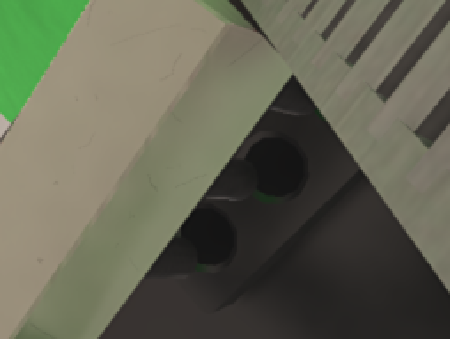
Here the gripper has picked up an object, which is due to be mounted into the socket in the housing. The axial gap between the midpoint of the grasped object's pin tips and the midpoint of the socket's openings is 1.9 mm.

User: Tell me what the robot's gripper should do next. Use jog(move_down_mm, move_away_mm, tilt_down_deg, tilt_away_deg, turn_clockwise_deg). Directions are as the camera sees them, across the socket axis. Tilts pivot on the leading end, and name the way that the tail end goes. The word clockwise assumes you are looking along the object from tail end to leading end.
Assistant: jog(-0.6, -3.3, 8, -5, 7)
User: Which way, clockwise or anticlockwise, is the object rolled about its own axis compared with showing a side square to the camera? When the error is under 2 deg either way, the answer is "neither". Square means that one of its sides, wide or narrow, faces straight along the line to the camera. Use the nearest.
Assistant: clockwise
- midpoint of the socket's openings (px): (271, 167)
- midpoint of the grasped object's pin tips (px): (238, 178)
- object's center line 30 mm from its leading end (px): (71, 160)
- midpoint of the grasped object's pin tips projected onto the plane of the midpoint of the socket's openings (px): (244, 177)
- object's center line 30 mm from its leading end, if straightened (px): (105, 203)
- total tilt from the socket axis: 10 deg
